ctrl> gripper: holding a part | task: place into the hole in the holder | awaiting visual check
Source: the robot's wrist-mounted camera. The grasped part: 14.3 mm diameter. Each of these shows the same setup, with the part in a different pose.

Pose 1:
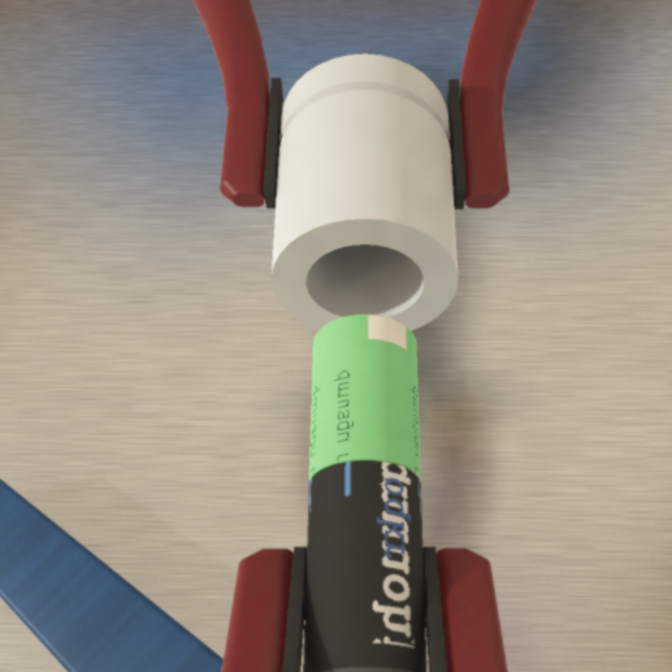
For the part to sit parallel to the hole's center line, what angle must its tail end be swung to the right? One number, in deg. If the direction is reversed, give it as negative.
0

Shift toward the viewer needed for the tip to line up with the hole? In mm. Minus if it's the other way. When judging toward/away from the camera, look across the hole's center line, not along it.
0

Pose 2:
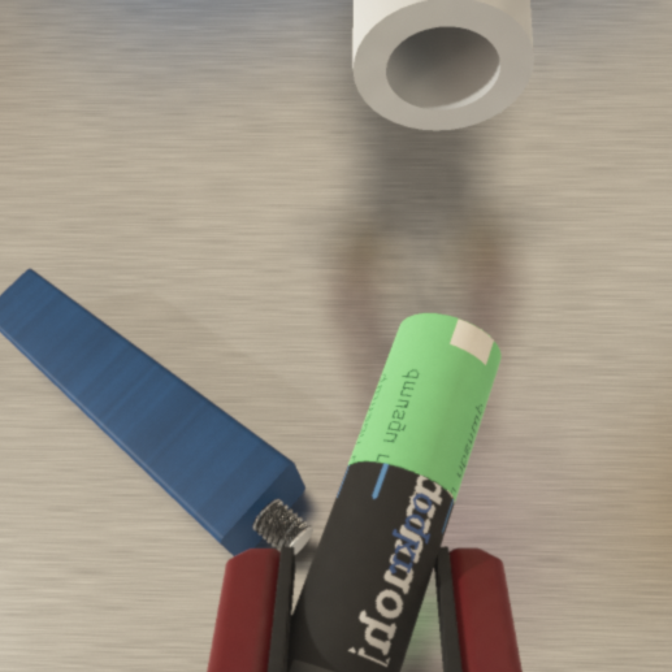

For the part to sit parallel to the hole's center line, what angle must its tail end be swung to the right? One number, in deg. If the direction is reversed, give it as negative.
18

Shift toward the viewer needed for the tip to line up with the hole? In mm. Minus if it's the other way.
0

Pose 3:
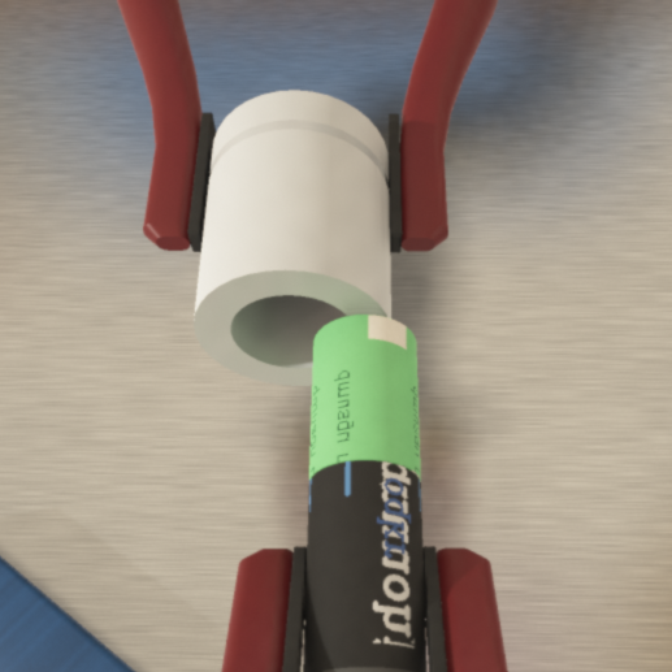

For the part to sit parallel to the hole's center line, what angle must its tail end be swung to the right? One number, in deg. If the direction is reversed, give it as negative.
0

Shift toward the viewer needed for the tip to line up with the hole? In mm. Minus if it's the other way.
1

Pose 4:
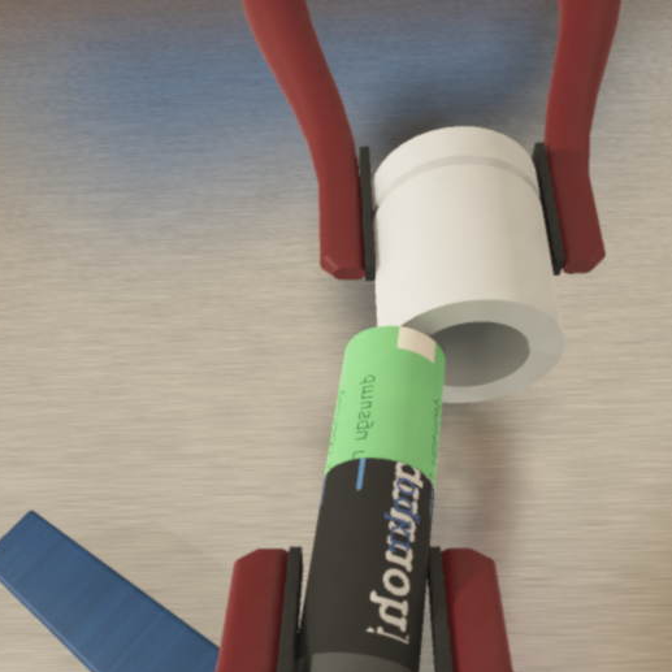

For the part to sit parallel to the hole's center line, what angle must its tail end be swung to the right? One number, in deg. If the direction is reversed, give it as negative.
8

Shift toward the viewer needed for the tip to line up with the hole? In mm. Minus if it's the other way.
-4

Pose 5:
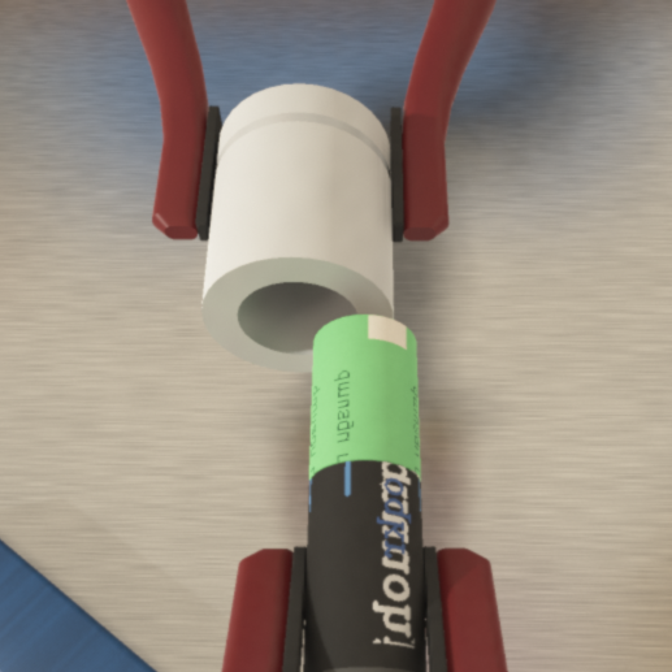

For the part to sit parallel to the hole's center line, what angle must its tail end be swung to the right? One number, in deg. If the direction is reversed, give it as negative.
0
